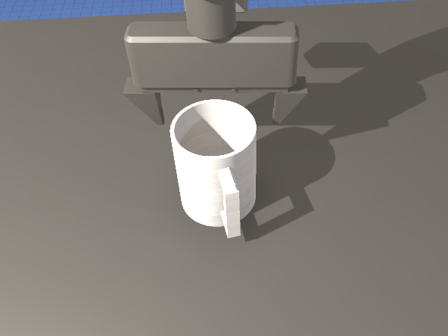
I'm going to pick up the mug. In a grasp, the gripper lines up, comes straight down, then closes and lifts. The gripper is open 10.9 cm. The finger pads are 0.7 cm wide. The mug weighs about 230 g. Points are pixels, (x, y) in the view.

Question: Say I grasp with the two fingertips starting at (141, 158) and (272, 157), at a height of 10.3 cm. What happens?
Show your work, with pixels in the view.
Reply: Way in: clear.
Between the pads: nothing. They close 0.5 cm short of it.
Answer: The fingers miss it, and close on air.
